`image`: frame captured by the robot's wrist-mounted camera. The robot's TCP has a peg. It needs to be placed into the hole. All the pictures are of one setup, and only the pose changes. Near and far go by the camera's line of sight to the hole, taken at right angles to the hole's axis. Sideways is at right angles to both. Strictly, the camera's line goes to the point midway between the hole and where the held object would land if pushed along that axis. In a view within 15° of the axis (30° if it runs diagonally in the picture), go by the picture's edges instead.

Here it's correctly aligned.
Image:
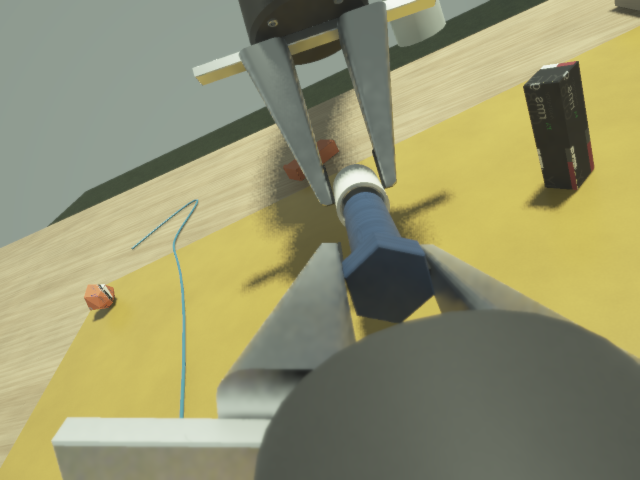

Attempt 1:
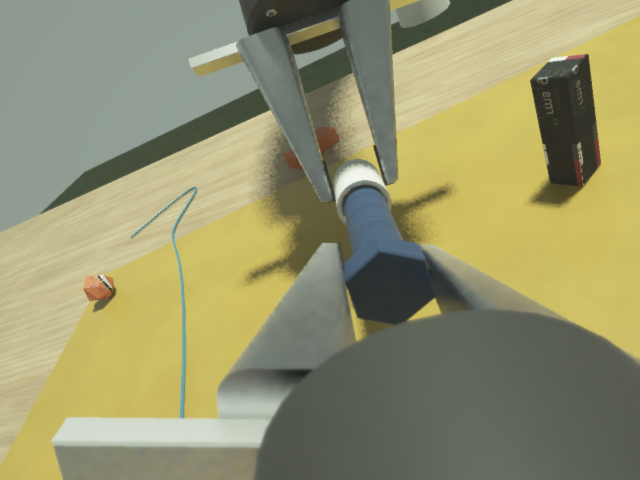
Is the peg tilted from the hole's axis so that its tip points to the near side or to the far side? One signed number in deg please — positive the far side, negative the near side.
0
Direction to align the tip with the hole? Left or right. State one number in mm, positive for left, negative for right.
0.2
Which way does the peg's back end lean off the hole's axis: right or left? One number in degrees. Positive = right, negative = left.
0
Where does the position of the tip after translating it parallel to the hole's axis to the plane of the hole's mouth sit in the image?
[364, 206]

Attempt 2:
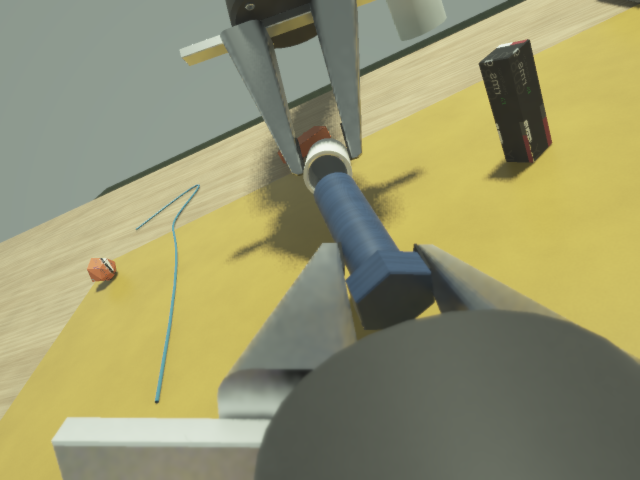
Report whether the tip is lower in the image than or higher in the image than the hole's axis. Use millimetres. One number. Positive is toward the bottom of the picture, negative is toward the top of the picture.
-1.1
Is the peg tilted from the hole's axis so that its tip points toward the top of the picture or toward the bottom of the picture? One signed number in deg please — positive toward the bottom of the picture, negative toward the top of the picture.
-15
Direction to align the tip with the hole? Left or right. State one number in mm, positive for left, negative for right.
3.0
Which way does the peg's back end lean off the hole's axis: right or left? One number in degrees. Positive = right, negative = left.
16
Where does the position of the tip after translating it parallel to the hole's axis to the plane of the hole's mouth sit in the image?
[333, 172]
